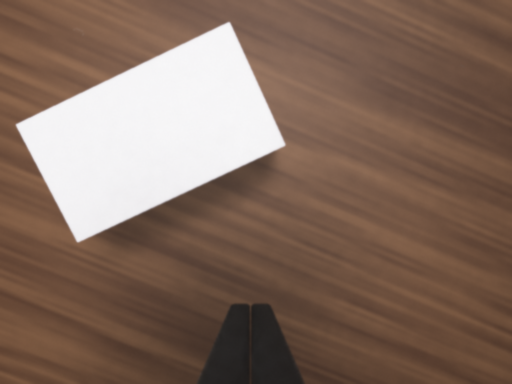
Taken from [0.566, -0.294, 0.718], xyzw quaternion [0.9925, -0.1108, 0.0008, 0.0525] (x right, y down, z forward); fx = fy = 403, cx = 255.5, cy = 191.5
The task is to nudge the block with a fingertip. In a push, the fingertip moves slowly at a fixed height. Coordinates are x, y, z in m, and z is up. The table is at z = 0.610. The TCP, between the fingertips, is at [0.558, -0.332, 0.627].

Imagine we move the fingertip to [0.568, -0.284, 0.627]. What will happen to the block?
It slides, and turns counterclockwise by about 30° (seen from above).

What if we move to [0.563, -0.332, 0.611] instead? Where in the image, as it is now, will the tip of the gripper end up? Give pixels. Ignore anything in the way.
[271, 286]

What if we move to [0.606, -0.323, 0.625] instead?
[440, 230]

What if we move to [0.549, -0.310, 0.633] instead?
[190, 238]
